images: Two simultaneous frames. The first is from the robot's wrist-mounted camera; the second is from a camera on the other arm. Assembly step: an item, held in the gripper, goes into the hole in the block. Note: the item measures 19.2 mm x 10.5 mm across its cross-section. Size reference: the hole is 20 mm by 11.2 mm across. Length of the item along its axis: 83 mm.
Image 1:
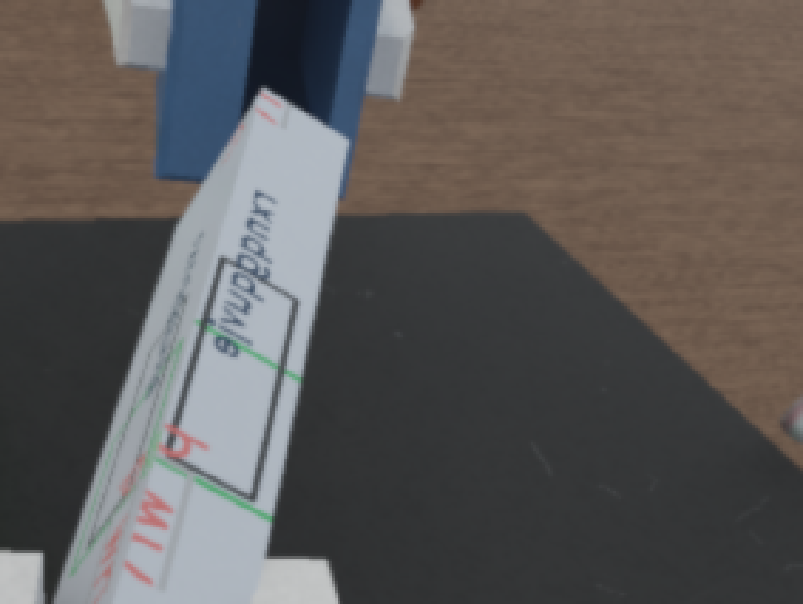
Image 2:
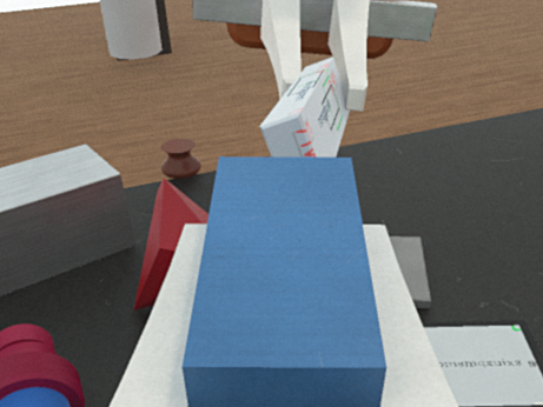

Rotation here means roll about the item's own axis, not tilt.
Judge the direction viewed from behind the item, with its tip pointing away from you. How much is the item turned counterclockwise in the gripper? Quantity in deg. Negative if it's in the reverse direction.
-26
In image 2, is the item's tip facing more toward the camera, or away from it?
toward
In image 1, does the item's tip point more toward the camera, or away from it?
away
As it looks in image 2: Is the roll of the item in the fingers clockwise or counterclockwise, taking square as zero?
counterclockwise
